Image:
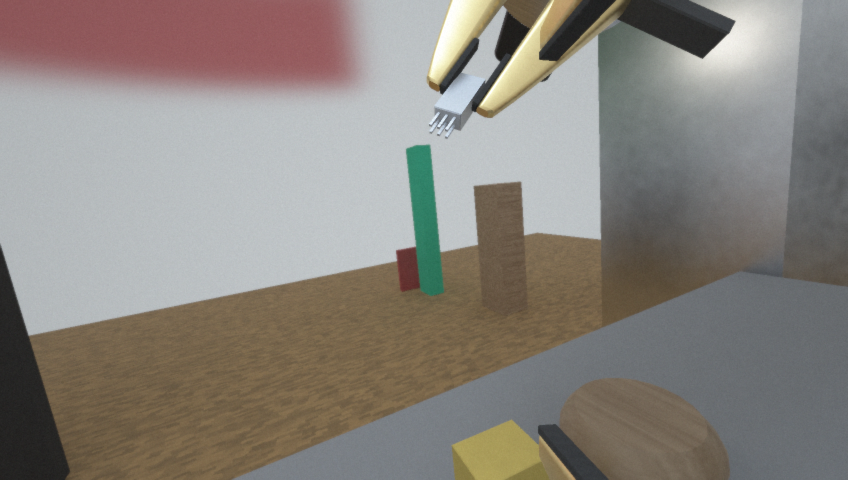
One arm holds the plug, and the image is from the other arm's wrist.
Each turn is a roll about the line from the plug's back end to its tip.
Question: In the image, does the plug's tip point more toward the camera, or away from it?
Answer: toward
